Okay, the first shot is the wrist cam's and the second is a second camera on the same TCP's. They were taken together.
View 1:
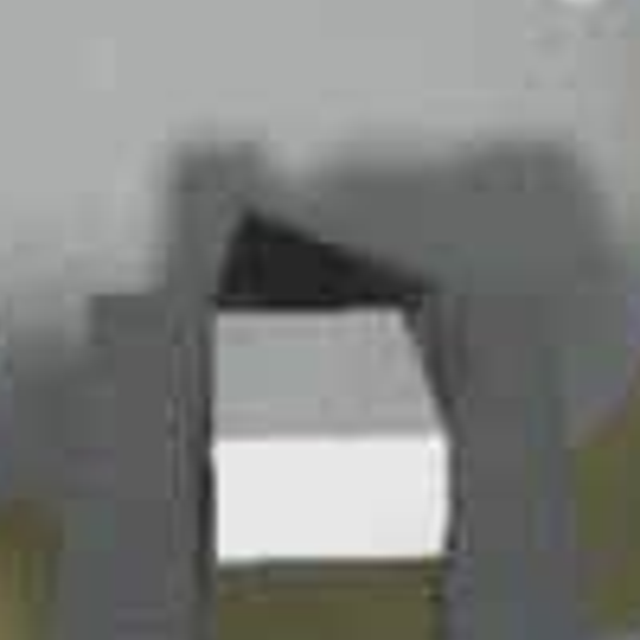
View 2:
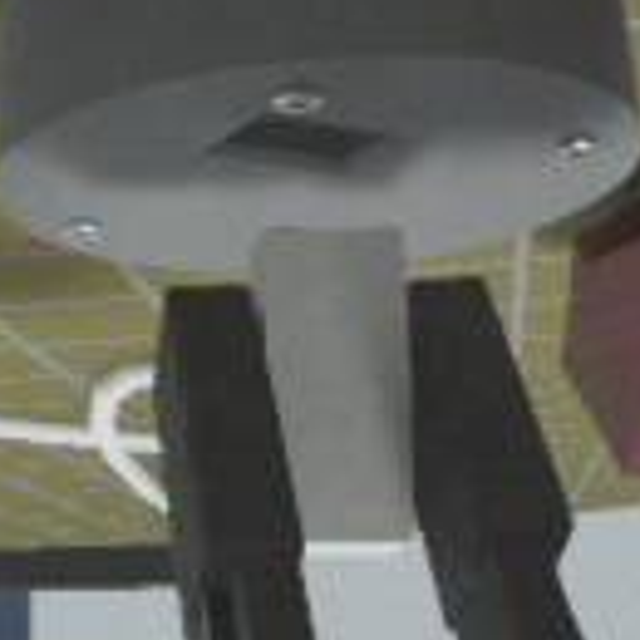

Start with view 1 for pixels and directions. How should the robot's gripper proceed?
Twist the gripped workpiece 22° clockwise, as seen from its back end. Move the gripped workpiece 1.8 mm toward the top of the picture. Then push it straight in.

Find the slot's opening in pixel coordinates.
(315, 307)

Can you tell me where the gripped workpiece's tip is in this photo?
(308, 361)

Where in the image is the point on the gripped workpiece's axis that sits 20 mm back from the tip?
(321, 440)

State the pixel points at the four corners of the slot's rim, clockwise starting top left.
(245, 215), (431, 286), (385, 396), (199, 327)

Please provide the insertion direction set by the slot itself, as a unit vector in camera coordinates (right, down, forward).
[-0.02, 0.00, 1.00]

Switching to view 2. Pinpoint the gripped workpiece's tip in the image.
(325, 240)

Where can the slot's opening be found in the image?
(307, 146)

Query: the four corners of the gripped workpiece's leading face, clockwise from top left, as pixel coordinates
(263, 226), (403, 229), (382, 253), (248, 250)

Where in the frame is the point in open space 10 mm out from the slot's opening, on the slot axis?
(313, 236)

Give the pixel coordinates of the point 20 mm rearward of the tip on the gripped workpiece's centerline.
(329, 430)

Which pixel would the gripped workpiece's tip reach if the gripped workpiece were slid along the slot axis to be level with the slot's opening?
(318, 140)

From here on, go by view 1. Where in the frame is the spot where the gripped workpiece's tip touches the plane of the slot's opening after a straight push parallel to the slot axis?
(306, 327)
